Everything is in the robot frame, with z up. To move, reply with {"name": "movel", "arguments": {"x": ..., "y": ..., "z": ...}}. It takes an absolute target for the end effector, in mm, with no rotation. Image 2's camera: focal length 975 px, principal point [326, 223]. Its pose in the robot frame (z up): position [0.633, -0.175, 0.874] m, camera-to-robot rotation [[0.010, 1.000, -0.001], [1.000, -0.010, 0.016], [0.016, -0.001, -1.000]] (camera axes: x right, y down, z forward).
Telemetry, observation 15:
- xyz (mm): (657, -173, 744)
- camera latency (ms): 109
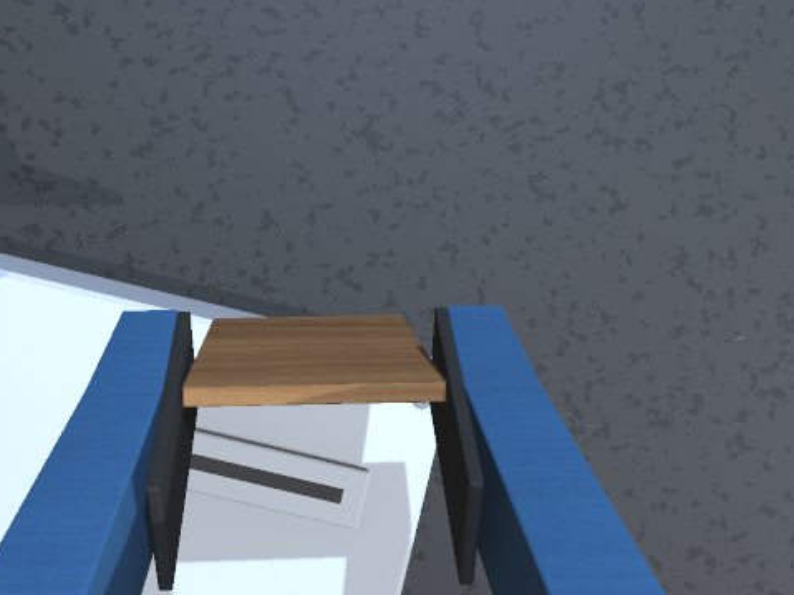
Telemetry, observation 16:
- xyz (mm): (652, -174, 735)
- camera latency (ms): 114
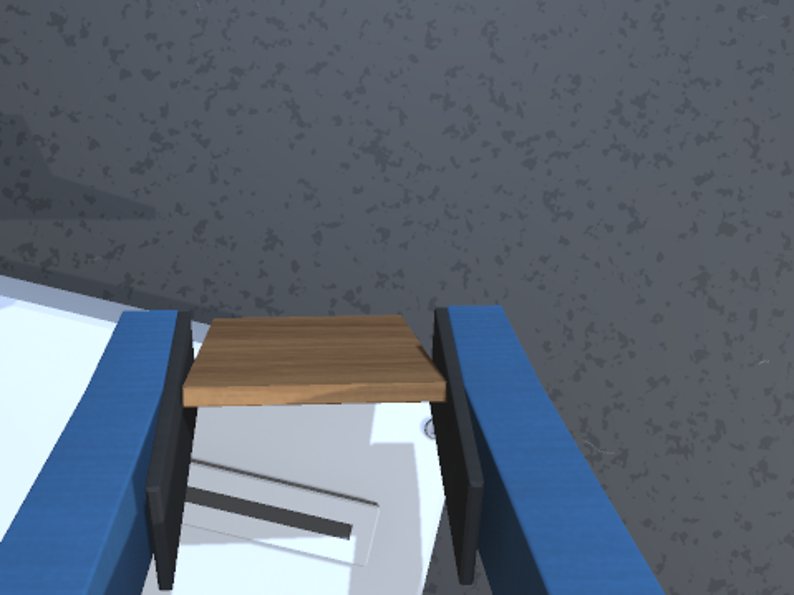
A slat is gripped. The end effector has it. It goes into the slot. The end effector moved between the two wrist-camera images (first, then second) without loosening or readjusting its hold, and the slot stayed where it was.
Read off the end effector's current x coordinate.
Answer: 652 mm
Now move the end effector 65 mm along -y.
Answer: {"name": "movel", "arguments": {"x": 652, "y": -239, "z": 735}}
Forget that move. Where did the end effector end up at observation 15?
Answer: (657, -173, 744)
